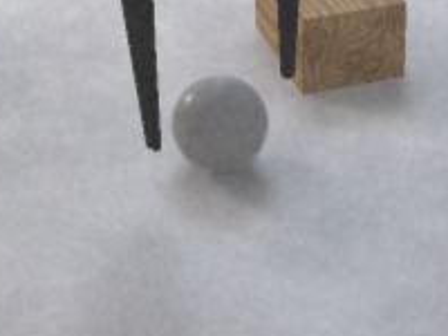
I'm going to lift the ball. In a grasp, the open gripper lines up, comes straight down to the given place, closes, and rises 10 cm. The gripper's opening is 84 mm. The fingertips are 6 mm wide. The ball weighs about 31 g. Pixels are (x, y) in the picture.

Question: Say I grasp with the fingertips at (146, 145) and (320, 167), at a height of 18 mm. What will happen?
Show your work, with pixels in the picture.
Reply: Way in: clear.
The fingers overlap it by 21 mm from their tips.
They only catch its edge, so the first finger pushes it aside.
Answer: A finger catches its edge, and pushes it aside.
